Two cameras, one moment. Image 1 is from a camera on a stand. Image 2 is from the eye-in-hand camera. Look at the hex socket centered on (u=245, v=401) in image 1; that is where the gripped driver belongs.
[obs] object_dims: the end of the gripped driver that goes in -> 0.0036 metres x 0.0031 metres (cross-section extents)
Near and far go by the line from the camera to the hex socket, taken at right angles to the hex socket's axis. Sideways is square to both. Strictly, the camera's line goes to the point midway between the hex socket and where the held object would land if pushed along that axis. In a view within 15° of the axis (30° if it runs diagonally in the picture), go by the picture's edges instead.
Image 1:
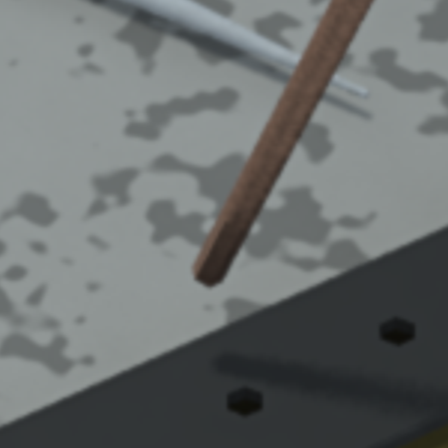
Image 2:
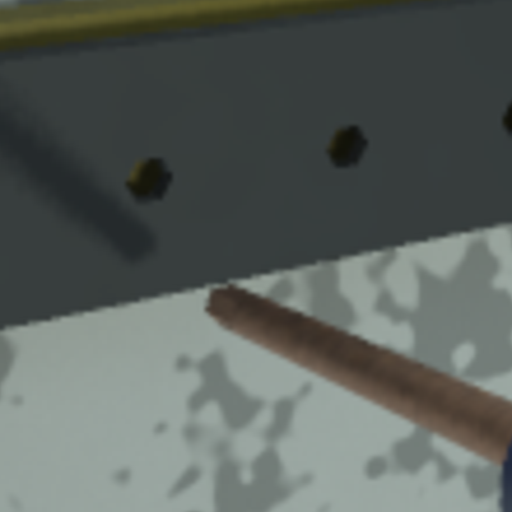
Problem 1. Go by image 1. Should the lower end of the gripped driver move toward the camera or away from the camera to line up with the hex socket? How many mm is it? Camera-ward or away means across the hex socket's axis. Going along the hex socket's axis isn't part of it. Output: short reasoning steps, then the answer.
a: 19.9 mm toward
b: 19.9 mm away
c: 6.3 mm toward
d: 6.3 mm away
Image 1: leading end at (206, 275), hex socket at (245, 401)
Image 2: leading end at (225, 304), hex socket at (149, 180)
Let g be the gap along the axis, d the offset away from image 1's camera, and s the offset to the right in image 1
s ≈ -3.6 mm
In image 1 it looks 13.0 mm out along the axis: 0.67 g + 0.75 d + 0.01 s = 13.0
In image 2 it looks 6.0 mm across the axis (down is positive): 1.0 d + 0.09 s = 6.0
Solving: g = 12.4 mm, d = 6.3 mm
Answer: c
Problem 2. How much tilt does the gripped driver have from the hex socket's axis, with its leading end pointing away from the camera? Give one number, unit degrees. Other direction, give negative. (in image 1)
5
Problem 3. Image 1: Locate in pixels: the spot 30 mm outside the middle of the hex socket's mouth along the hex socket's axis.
(239, 194)
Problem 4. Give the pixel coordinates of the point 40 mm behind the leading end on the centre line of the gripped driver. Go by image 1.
(346, 11)
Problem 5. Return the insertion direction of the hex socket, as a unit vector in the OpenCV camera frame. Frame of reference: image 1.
[0.06, 0.72, 0.70]
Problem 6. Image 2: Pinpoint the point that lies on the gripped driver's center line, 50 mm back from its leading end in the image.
(408, 388)
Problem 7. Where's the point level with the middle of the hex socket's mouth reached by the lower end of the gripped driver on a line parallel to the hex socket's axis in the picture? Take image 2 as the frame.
(151, 261)
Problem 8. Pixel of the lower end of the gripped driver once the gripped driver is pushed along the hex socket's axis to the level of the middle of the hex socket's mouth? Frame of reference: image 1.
(209, 357)
